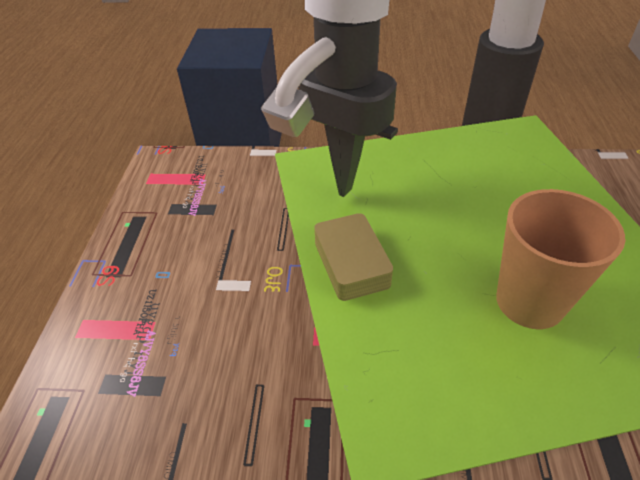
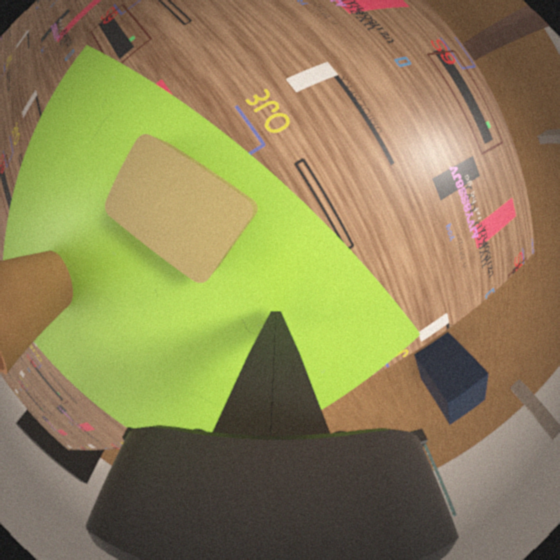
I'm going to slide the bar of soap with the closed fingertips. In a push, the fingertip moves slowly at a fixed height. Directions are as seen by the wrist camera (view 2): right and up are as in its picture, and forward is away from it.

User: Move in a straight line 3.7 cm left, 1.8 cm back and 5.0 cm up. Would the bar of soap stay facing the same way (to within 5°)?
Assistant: Yes.

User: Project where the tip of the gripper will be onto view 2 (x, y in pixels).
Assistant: (207, 234)

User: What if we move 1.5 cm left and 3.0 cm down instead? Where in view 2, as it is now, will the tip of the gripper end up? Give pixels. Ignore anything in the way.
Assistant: (253, 367)

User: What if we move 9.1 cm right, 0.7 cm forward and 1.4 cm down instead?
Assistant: (403, 334)

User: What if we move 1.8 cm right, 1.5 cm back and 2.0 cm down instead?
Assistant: (308, 359)
